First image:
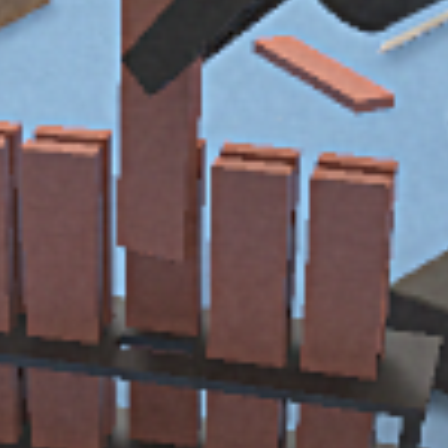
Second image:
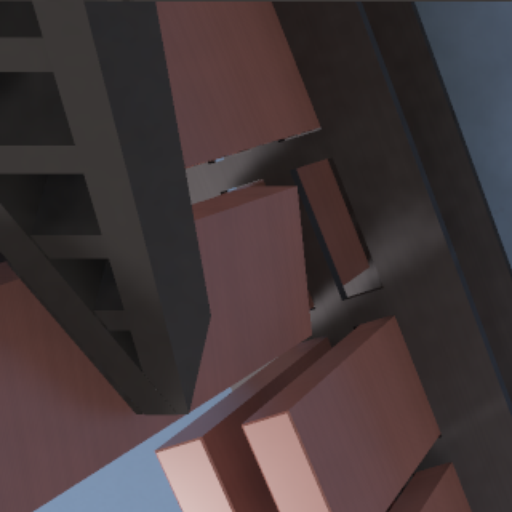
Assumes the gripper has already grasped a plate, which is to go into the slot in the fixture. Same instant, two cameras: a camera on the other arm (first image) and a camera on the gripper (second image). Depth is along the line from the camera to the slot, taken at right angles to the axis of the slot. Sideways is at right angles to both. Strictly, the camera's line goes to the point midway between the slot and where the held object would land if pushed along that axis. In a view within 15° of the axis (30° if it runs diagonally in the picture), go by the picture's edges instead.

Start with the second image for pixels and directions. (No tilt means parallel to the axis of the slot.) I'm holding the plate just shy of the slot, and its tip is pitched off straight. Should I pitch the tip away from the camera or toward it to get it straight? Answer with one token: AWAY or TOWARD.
AWAY
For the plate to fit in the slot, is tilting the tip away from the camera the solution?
Yes
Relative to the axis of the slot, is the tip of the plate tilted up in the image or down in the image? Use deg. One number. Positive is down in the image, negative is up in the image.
2
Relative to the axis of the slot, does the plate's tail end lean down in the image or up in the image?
Up
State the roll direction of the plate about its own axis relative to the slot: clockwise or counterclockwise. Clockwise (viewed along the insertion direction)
Clockwise
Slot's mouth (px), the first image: [154, 344]
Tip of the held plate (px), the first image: [154, 251]
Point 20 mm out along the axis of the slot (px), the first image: [155, 257]
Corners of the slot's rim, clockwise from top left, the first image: [120, 334], [195, 343], [189, 355], [114, 345]
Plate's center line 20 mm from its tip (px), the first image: [158, 157]
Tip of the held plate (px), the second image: [282, 261]
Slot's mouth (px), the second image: [337, 230]
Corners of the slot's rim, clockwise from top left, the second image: [289, 170], [332, 157], [383, 288], [342, 300]
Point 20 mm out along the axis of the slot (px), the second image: [286, 258]
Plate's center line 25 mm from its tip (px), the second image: [182, 307]
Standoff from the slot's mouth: 21.5 mm
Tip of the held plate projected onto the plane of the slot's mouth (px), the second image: [337, 230]
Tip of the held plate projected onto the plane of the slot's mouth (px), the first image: [154, 344]
